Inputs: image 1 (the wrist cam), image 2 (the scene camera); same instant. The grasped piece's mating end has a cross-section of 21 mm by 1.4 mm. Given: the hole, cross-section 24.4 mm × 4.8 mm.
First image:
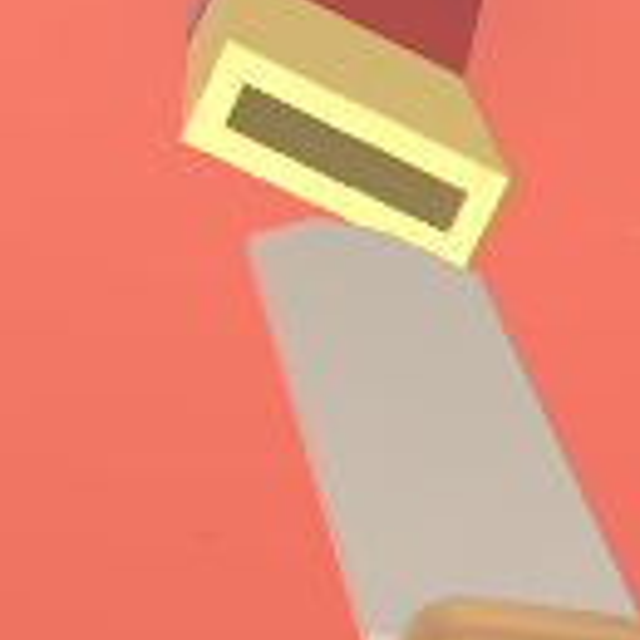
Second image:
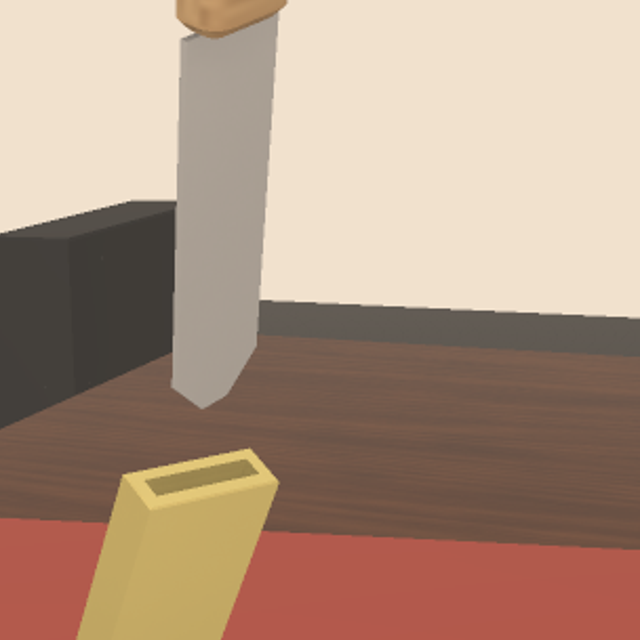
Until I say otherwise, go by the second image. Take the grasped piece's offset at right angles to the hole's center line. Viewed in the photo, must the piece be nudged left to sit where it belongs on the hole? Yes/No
No
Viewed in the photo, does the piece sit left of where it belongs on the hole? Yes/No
Yes
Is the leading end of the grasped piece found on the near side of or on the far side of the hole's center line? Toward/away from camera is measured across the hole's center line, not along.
far side
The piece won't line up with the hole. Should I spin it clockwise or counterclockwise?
Spin it 13° clockwise.
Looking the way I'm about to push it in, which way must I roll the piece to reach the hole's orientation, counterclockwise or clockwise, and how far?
Clockwise, 13°.
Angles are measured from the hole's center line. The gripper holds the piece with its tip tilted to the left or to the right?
The tip is tilted to the right.
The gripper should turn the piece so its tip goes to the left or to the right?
So the tip goes to the left.
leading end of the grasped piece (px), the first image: x=350, y=226
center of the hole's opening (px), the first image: x=348, y=159
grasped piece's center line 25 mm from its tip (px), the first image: x=395, y=344
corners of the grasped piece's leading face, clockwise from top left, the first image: x=316, y=217, x=386, y=229, x=384, y=236, x=314, y=224
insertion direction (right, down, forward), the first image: [-0.20, -0.29, 0.94]
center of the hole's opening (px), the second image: x=202, y=477
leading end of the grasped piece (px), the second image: x=213, y=401
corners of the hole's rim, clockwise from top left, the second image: x=144, y=480, x=246, y=458, x=259, y=473, x=156, y=496
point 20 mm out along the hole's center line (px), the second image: x=229, y=396
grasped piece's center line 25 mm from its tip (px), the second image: x=218, y=287
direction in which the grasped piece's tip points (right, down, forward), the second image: [0.01, 0.75, 0.66]
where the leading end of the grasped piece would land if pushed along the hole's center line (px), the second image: x=191, y=468
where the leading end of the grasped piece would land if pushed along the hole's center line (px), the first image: x=343, y=188
